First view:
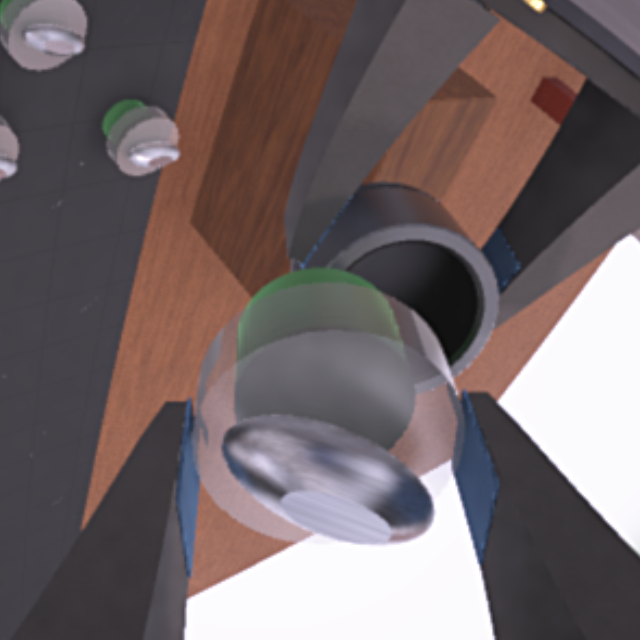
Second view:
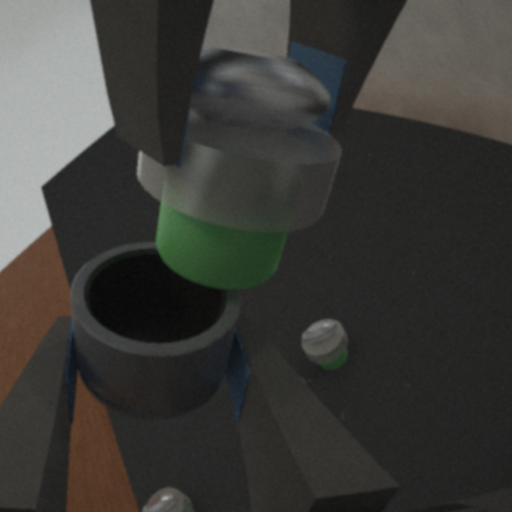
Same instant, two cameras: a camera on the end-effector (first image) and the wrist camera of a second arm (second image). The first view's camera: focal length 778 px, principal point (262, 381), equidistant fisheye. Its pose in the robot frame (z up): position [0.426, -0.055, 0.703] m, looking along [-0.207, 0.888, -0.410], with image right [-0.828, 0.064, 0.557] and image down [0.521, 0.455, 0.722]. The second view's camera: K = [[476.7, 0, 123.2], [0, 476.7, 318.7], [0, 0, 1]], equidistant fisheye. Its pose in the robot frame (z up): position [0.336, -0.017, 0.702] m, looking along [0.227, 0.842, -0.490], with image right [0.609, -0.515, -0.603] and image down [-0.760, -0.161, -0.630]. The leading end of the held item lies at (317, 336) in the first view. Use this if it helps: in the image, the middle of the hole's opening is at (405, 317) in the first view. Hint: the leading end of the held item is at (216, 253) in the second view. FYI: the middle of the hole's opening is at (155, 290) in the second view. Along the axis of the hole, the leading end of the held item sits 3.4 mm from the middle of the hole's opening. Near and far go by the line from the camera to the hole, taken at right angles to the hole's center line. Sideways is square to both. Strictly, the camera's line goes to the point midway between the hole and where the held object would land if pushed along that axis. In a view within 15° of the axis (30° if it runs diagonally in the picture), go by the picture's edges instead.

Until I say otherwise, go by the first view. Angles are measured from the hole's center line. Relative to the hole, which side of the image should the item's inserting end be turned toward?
Left

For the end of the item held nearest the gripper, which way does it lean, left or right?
left

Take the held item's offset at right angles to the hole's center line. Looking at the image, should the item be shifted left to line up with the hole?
No
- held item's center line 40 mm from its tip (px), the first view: (334, 488)
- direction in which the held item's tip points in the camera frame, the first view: [0.00, -0.57, 0.82]
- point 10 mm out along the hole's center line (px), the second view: (157, 253)
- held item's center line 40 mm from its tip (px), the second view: (251, 82)
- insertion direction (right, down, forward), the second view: [0.00, 0.71, 0.70]
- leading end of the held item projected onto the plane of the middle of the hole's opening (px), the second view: (214, 264)
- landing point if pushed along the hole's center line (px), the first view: (314, 326)

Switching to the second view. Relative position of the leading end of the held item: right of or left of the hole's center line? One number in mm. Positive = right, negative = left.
12.7

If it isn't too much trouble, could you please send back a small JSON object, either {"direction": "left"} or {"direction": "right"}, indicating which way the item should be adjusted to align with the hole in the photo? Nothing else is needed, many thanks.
{"direction": "left"}
